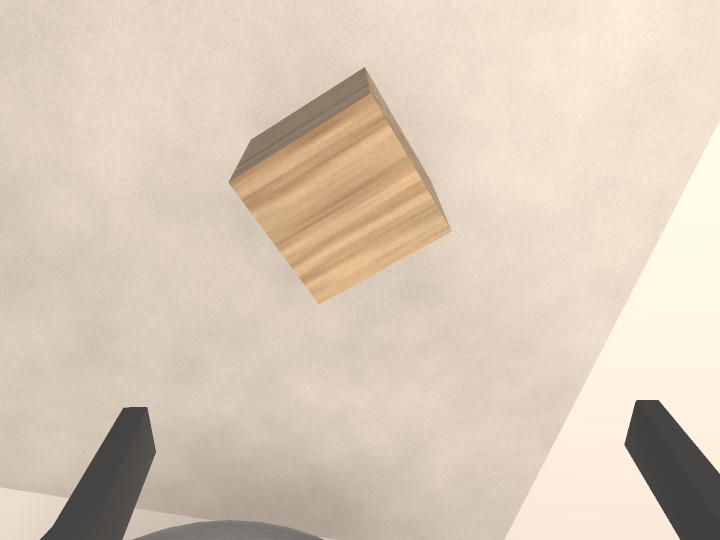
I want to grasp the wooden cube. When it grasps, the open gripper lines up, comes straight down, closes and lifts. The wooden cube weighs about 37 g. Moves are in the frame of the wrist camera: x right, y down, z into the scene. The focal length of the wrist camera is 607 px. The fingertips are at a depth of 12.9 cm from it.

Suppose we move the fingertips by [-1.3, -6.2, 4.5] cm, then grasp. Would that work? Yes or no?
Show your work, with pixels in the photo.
Open fingertips: [161, 170] and [515, 168]
Their height above the table: 1.0 cm
Way in: clear.
The fingers overlap it by 3.0 cm from their tips.
Width at the pads: 5.3 cm
Once gripped, the pads press on it about 15° from head-on.
Weight: about 37 g
Center of mass: [342, 181], 0.0 cm horizontally from the middle of where it's gripped
The pads can hold that.
Answer: Yes

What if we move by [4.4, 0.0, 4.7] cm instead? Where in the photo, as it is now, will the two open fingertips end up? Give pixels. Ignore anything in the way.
[359, 387] and [707, 382]

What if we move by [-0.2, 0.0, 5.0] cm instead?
[203, 385] and [548, 381]

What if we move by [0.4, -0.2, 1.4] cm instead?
[191, 408] and [623, 402]

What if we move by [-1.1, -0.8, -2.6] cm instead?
[33, 425] and [634, 416]
